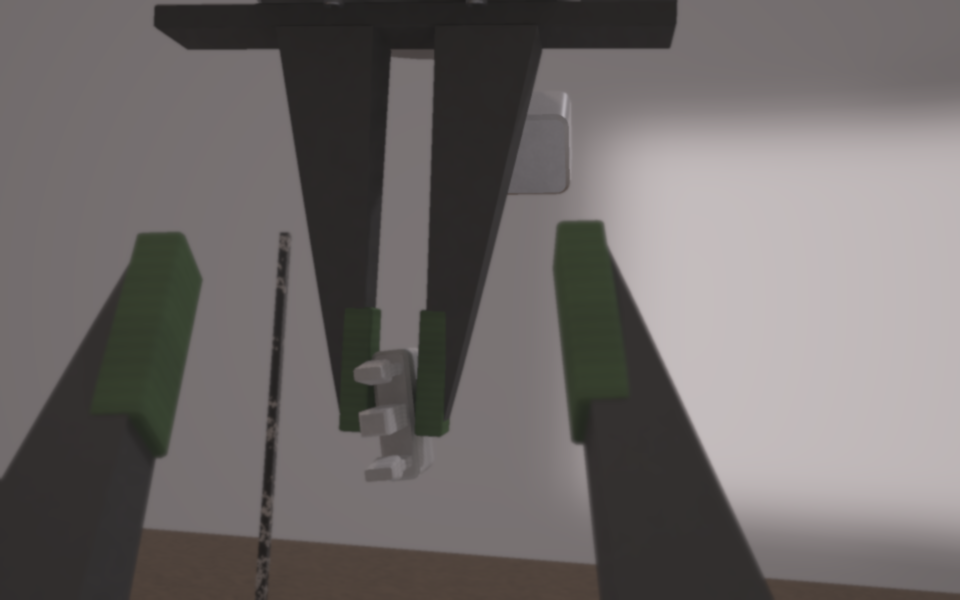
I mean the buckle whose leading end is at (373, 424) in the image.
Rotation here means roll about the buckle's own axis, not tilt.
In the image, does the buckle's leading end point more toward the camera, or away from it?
toward
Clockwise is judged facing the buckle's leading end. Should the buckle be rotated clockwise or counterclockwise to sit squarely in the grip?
clockwise
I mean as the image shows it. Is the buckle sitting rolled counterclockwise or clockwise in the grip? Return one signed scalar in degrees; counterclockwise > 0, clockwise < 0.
+9
